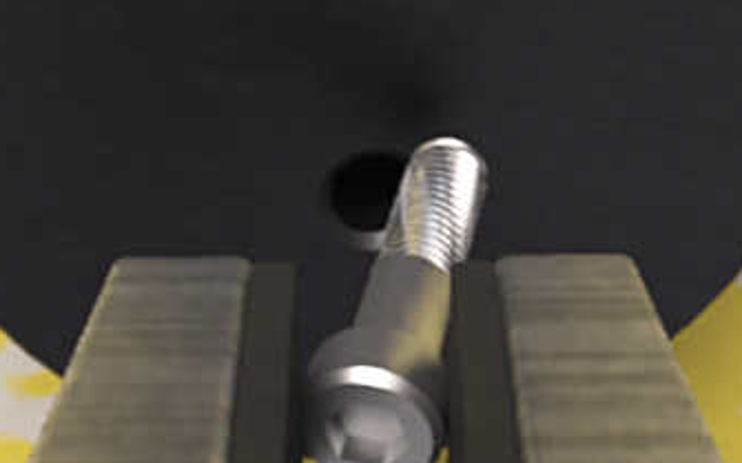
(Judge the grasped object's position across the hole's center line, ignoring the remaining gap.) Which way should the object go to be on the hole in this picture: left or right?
left
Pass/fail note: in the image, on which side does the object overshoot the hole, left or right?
Right
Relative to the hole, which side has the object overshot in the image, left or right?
Right
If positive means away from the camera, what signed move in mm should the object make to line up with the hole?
+2.3 mm
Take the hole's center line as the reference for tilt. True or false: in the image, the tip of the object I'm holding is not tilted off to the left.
True
